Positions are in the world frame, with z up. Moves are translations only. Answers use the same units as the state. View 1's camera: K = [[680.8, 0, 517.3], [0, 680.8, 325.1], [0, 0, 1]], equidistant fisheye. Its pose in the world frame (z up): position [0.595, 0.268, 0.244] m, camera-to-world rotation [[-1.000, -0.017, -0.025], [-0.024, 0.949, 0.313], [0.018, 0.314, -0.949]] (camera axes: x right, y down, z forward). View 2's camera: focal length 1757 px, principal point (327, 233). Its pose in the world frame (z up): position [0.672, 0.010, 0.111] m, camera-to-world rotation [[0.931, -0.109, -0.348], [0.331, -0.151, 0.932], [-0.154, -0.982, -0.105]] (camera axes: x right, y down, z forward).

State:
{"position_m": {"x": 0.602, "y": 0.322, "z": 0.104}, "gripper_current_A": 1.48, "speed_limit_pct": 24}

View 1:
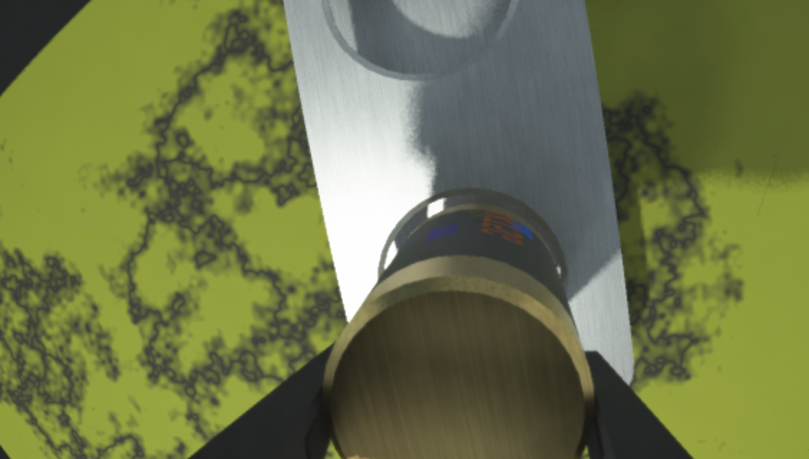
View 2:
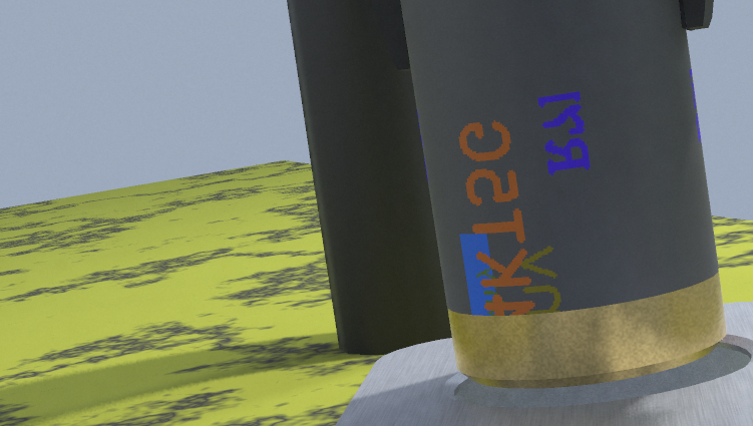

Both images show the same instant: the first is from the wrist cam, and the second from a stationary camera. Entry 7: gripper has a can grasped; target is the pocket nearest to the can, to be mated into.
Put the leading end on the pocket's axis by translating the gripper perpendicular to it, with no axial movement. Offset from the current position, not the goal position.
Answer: {"x": 0.001, "y": 0.000, "z": 0.000}
